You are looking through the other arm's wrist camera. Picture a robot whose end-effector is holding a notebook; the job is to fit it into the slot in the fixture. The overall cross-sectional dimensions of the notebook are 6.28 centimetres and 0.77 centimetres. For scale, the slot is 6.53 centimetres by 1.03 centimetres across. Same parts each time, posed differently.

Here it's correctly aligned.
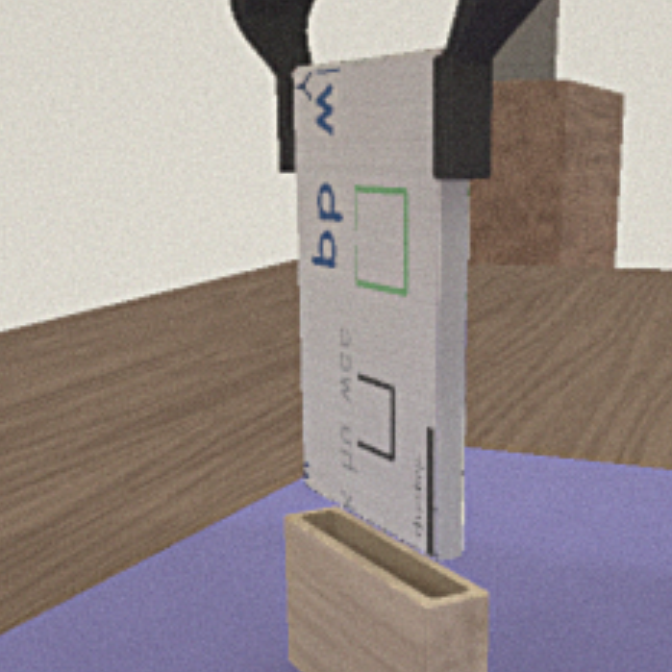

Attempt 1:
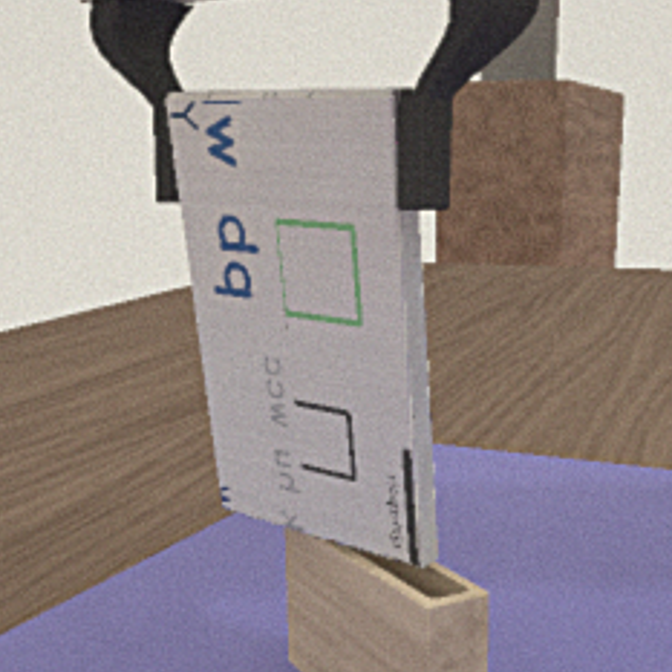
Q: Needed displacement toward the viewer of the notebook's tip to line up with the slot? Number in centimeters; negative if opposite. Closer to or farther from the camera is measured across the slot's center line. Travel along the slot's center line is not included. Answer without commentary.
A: +0.6
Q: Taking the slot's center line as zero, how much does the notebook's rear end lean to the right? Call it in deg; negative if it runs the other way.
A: -4
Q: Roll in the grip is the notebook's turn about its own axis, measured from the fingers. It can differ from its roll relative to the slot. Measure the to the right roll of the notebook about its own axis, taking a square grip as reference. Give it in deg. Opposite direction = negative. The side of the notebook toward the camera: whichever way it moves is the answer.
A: 0
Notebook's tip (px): (324, 532)
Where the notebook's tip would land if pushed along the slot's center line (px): (324, 541)

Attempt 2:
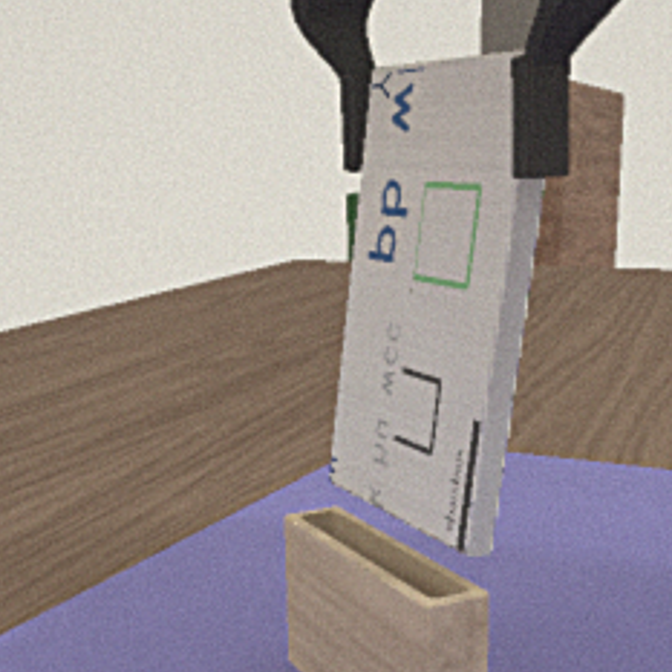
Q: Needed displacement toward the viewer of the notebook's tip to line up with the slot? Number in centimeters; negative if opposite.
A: 0.0
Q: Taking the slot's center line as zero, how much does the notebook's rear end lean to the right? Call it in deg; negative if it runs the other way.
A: +7
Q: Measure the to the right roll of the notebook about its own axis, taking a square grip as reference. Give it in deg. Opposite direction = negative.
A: 0
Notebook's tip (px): (402, 515)
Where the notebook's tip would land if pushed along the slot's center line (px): (402, 550)

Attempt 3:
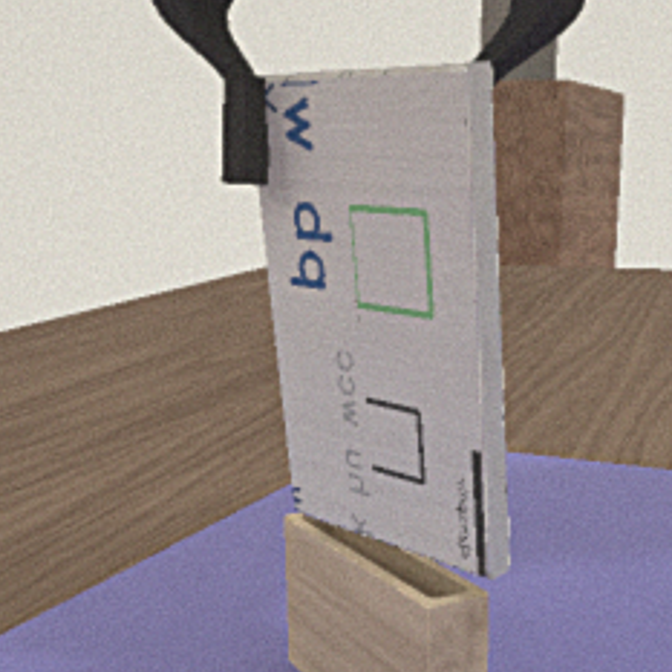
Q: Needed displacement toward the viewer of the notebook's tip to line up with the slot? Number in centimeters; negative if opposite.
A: -0.8
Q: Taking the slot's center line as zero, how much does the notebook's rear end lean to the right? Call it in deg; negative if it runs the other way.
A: -4
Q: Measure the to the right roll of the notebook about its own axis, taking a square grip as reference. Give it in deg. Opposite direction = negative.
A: -19
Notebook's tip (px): (394, 538)
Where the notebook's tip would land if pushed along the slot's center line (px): (394, 561)

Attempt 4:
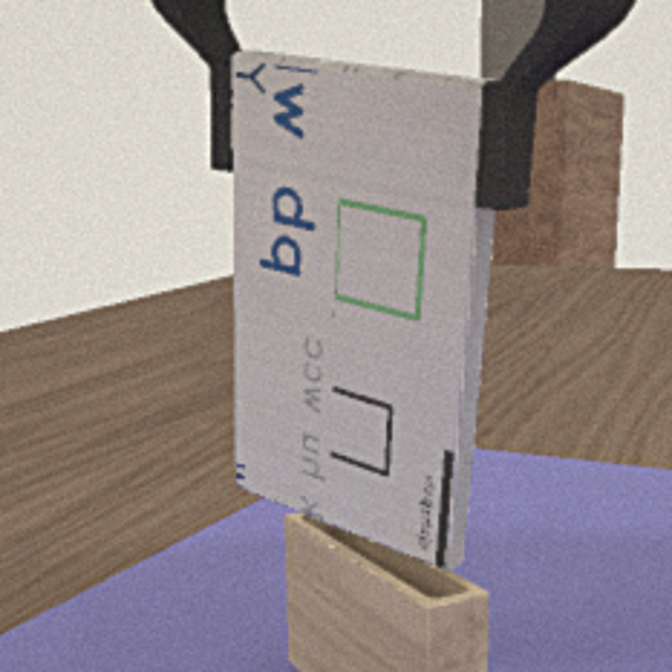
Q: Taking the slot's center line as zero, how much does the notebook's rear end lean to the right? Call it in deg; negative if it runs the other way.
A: +3
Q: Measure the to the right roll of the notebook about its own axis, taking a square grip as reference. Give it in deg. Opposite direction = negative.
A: +2
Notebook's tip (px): (343, 522)
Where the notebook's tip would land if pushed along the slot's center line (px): (344, 550)

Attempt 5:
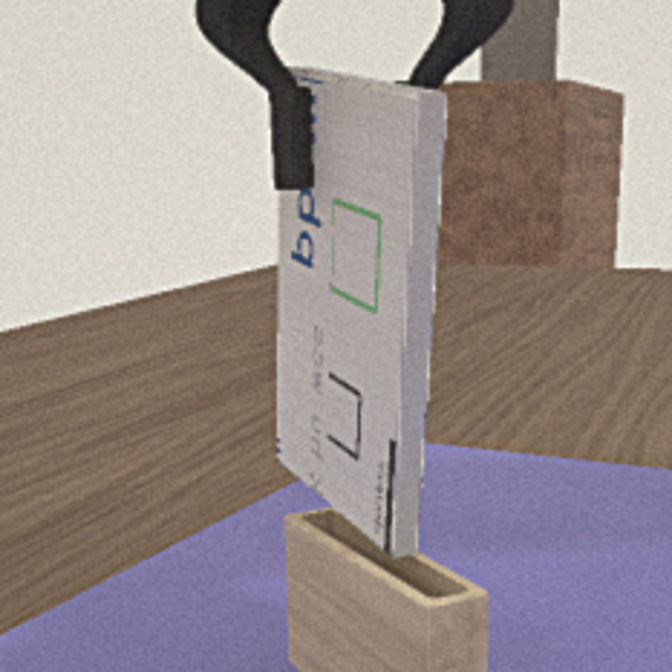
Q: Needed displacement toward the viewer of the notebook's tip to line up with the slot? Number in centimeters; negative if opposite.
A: +2.0
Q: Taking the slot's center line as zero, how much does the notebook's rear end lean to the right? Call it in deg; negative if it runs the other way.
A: +3
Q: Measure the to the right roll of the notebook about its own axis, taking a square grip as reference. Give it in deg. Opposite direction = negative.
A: -31
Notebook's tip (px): (341, 503)
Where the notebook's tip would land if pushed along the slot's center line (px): (341, 523)

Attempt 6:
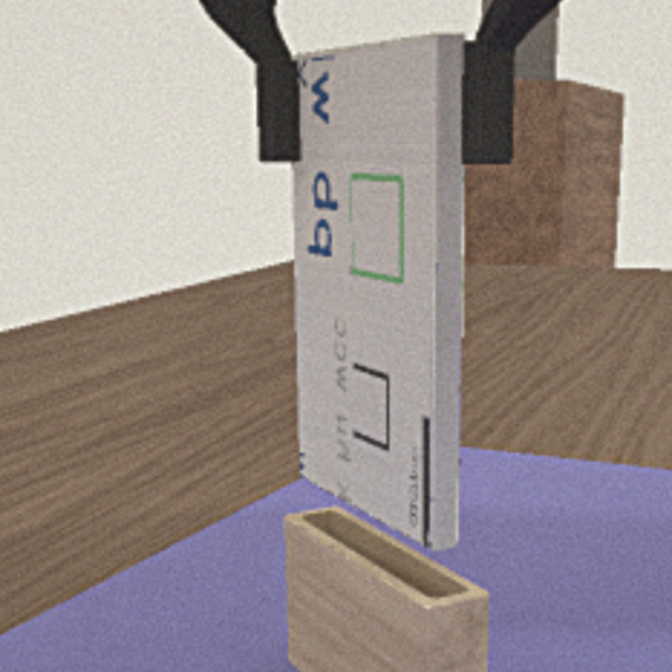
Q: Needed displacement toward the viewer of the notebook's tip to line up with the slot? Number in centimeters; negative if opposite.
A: -0.1
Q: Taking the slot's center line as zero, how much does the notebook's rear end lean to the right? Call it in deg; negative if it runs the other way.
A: 0
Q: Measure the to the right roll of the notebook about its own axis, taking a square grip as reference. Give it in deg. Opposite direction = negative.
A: -14
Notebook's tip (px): (372, 508)
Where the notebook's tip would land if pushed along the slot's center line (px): (372, 550)

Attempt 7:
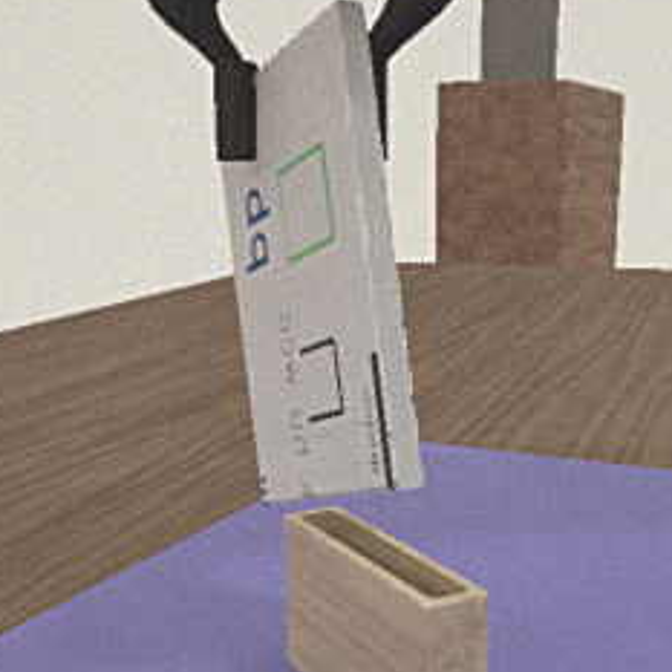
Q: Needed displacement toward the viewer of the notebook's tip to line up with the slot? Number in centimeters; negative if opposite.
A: -0.4
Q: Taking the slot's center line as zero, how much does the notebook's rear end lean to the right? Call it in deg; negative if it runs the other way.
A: -6
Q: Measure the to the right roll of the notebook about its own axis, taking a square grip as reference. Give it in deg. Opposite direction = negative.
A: -29
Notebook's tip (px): (336, 497)
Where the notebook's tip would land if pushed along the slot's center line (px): (337, 556)
